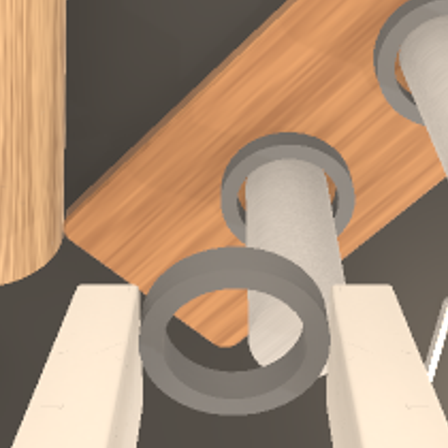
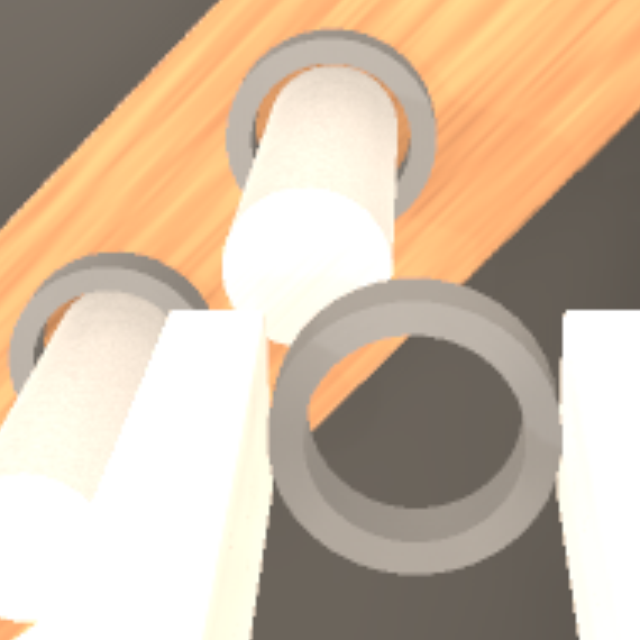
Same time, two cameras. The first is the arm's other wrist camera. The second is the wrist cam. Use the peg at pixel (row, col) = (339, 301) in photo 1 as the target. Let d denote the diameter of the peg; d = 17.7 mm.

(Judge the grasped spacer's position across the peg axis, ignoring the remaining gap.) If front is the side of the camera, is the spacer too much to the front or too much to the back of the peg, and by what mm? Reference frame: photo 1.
Too much to the front, 12.0 mm.
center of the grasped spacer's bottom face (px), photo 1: (234, 319)
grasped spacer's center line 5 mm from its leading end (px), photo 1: (234, 344)
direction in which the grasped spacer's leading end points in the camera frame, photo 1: [-0.02, -0.40, 0.92]
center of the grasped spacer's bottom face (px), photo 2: (415, 410)
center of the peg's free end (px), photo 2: (306, 268)
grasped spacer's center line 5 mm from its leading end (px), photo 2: (414, 439)
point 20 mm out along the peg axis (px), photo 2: (287, 370)
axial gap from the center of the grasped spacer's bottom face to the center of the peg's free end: 7.5 mm
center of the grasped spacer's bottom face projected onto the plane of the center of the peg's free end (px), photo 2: (415, 370)
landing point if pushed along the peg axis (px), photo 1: (234, 285)

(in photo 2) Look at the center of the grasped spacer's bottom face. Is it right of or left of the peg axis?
right

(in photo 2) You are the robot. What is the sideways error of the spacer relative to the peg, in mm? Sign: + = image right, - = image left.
+12.2 mm
